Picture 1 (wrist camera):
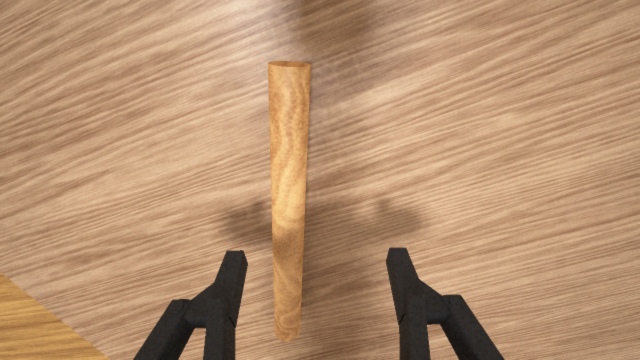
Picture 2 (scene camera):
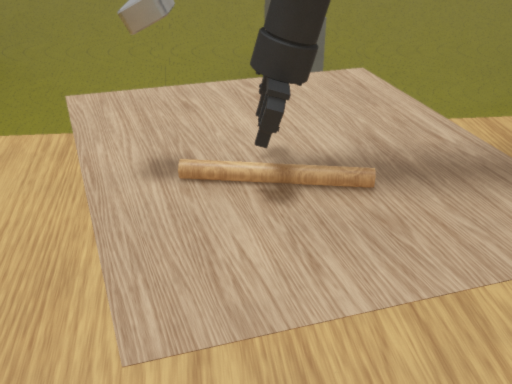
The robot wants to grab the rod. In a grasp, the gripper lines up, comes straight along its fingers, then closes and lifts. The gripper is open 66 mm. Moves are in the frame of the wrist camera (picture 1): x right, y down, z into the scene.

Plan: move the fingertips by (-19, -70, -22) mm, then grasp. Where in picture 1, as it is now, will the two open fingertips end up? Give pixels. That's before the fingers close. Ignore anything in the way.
(184, 93) and (352, 90)

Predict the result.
The fingers miss it, and close on air.
